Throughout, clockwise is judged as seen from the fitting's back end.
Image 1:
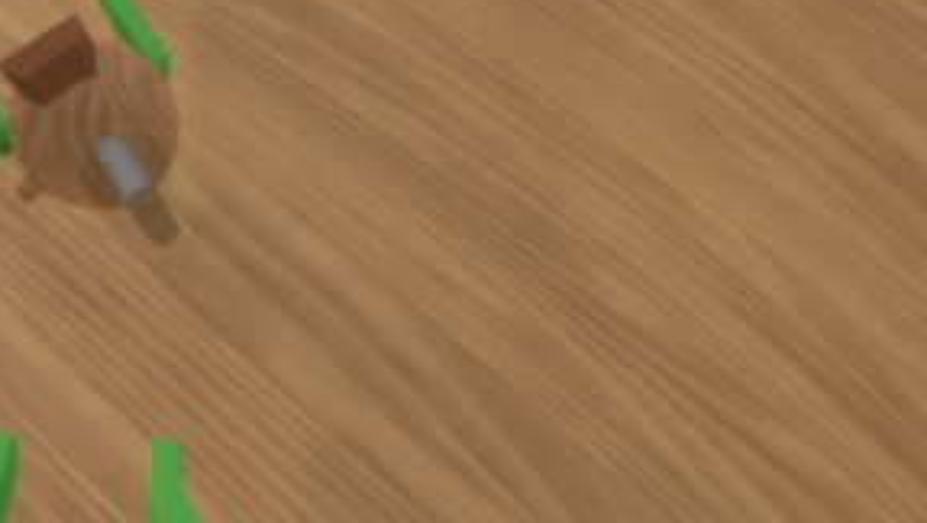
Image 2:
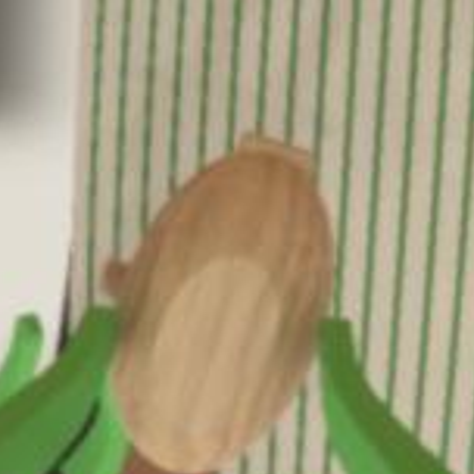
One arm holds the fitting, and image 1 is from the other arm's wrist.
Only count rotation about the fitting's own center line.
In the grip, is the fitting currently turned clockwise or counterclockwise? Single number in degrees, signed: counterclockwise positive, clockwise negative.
-16
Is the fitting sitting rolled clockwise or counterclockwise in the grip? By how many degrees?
16° clockwise
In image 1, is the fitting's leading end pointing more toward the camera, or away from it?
Toward
